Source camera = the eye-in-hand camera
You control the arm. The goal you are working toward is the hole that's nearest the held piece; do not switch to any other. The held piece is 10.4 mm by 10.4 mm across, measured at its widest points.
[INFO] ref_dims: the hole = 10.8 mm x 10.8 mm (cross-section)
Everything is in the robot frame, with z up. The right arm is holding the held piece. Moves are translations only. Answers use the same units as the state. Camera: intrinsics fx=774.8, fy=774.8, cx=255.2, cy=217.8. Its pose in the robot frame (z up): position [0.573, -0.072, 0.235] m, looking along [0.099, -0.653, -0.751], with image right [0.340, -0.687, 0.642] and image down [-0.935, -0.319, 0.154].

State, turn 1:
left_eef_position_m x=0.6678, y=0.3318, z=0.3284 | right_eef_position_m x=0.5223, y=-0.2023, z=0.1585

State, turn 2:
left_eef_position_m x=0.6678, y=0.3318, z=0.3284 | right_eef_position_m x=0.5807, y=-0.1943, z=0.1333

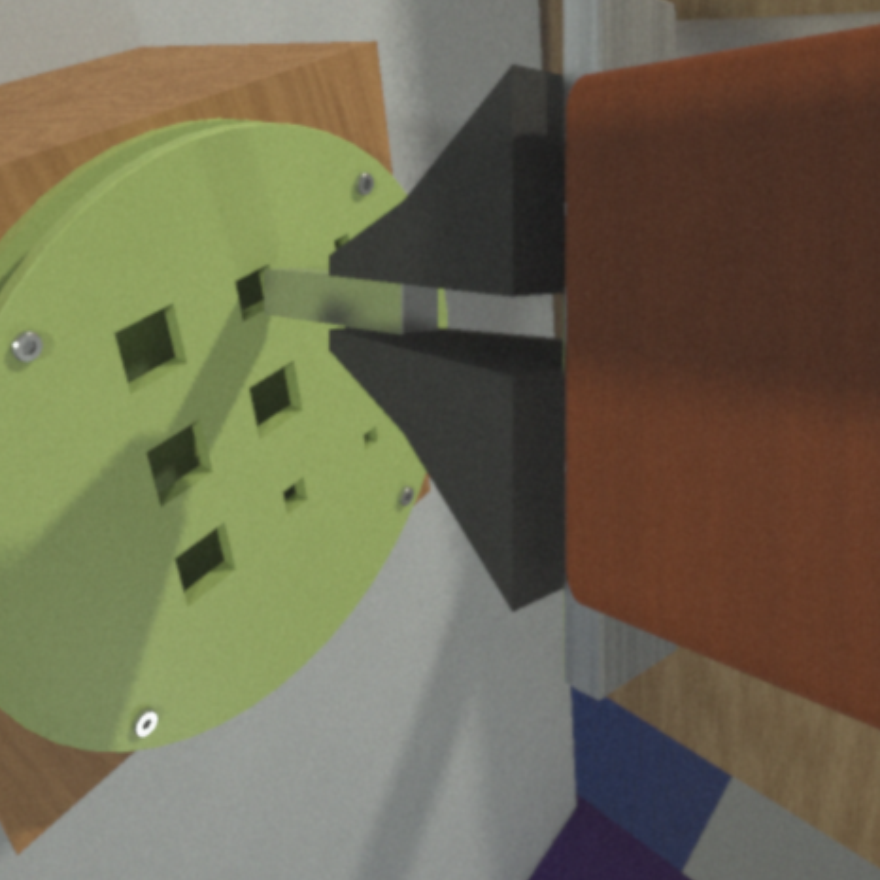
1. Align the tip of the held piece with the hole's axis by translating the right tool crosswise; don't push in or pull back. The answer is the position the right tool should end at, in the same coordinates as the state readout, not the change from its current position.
x=0.5783, y=-0.1913, z=0.1333
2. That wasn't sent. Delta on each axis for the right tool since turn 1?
x=0.0584, y=0.0080, z=-0.0252
